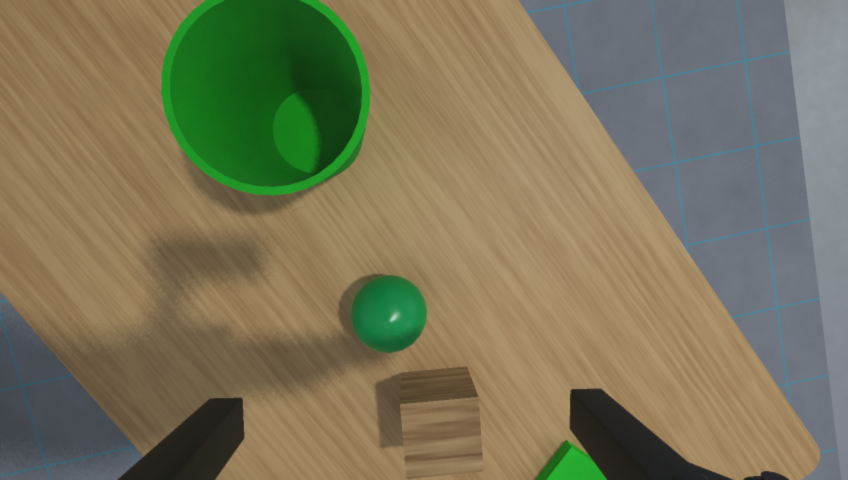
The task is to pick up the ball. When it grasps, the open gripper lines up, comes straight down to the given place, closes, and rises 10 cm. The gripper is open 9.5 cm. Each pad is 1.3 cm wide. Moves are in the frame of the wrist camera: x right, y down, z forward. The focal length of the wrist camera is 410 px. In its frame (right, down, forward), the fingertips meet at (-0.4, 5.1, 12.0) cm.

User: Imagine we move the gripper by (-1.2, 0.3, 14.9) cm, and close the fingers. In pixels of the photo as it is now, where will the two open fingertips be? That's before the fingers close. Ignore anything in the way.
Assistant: (325, 323) and (470, 320)

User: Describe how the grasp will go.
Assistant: It's held firmly, and lifts cleanly.
